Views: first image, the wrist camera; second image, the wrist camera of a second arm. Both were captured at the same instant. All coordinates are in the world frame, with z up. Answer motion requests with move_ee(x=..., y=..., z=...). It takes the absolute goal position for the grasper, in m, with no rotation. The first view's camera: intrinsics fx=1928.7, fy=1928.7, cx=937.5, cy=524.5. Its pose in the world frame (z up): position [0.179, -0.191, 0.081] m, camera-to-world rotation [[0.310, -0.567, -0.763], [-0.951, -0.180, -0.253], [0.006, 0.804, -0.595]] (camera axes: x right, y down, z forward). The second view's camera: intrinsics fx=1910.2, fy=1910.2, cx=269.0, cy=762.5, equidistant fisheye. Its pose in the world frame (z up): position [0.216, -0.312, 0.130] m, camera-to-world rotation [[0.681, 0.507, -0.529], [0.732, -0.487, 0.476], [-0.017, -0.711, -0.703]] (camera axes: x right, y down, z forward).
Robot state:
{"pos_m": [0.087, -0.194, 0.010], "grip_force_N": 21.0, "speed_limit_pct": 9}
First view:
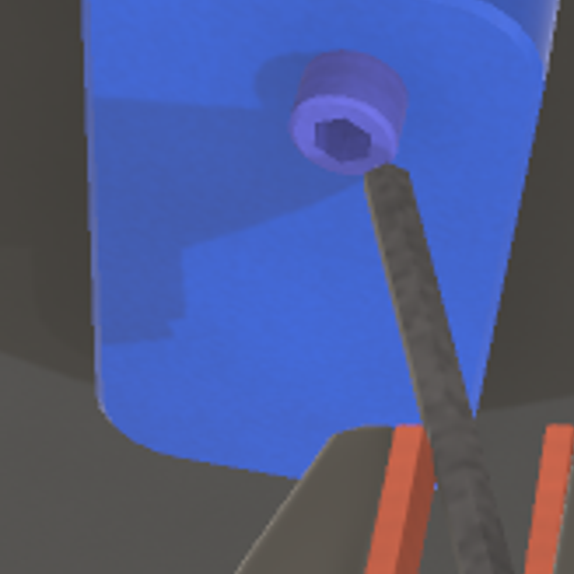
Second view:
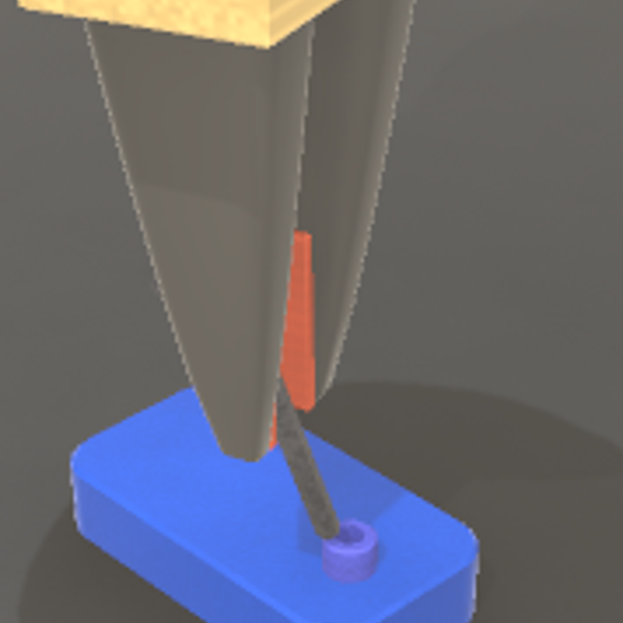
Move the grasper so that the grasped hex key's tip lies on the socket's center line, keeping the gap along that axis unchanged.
move_ee(x=0.088, y=-0.191, z=0.010)
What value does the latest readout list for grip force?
21.0 N
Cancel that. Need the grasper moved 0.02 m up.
move_ee(x=0.087, y=-0.194, z=0.030)
